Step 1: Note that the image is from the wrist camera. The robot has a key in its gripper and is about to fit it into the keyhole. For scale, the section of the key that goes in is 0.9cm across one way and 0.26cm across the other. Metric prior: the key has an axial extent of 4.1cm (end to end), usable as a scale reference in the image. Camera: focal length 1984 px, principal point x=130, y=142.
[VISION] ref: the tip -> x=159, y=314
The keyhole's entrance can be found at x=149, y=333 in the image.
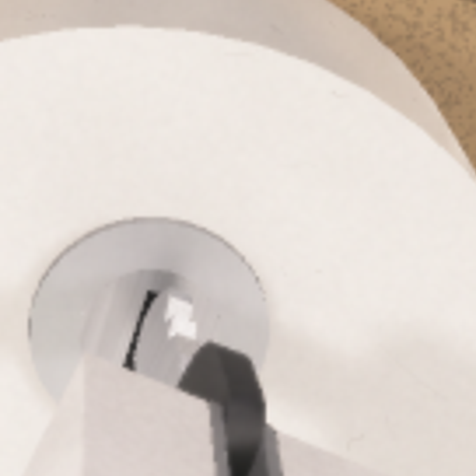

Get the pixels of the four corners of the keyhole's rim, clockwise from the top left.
x=147, y=289, x=177, y=297, x=150, y=376, x=121, y=369
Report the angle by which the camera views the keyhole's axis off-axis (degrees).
25.6
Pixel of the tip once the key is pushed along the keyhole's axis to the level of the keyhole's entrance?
x=158, y=308
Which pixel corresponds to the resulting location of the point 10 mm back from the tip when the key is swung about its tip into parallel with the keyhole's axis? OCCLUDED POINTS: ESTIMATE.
x=165, y=356
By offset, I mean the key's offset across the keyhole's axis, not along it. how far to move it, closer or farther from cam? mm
farther, 2.8 mm
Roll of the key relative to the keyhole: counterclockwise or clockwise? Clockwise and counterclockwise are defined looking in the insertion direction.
Clockwise
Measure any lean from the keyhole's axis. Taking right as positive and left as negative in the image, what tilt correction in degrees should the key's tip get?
2.5°
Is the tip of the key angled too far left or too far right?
Too far left
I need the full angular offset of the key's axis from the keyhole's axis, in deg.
2.5
